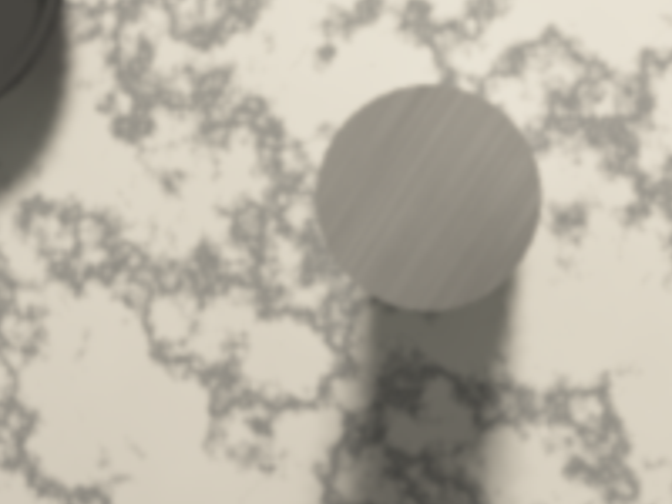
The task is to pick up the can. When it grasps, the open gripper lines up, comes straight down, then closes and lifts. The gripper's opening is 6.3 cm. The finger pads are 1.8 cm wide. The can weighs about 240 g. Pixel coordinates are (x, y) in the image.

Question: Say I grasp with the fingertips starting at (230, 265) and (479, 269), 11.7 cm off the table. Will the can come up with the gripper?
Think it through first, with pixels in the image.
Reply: Way in: a finger hits the can at (479, 232).
Answer: No.
